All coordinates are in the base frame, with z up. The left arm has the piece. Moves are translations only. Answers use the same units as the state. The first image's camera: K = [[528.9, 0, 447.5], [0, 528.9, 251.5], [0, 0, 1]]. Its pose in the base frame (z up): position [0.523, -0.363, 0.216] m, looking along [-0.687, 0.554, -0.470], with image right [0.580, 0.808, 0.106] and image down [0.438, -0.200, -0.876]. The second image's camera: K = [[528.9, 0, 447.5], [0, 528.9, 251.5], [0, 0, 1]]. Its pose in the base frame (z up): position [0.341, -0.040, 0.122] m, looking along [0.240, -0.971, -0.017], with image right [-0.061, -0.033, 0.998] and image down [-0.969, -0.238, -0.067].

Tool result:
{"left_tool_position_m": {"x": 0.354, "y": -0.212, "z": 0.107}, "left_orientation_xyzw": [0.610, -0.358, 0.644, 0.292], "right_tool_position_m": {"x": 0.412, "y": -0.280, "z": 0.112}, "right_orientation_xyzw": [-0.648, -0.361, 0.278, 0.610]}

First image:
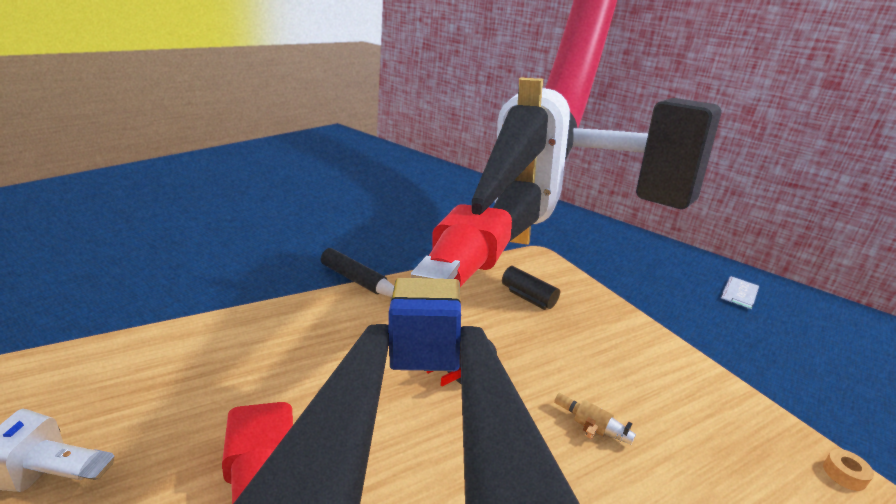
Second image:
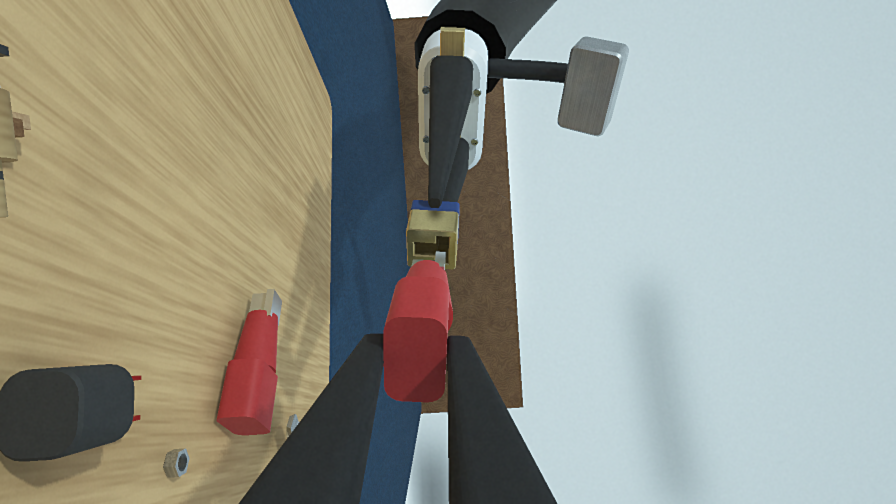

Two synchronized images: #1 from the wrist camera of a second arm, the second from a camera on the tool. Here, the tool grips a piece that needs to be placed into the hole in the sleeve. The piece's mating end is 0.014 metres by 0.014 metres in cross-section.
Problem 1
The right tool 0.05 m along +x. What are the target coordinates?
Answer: {"x": 0.462, "y": -0.280, "z": 0.112}
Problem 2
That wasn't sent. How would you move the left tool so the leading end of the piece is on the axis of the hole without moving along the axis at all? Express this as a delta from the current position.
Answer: {"x": 0.000, "y": 0.000, "z": 0.000}
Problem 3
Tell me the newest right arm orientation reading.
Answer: [-0.648, -0.361, 0.278, 0.610]
